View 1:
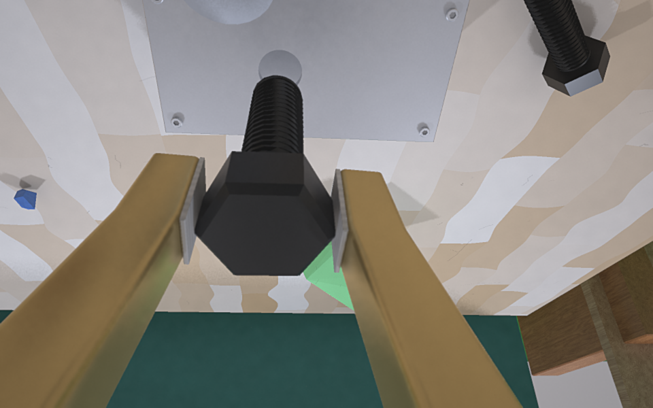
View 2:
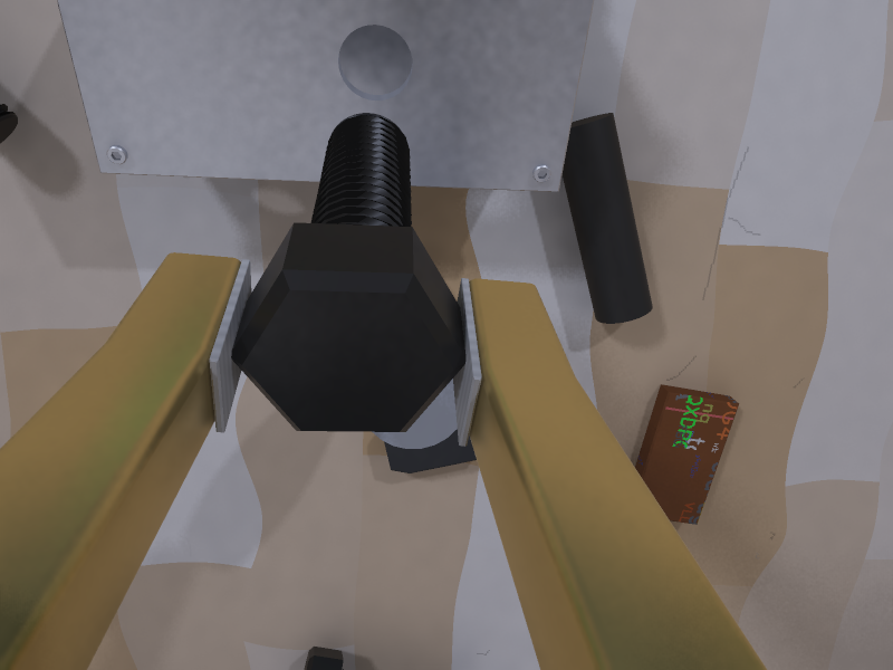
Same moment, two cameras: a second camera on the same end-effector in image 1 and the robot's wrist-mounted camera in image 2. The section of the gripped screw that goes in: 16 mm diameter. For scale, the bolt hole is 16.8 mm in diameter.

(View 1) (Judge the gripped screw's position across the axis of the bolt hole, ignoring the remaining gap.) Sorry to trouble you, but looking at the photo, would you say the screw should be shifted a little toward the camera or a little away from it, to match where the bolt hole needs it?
away

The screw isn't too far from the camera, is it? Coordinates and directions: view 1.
No, it isn't.
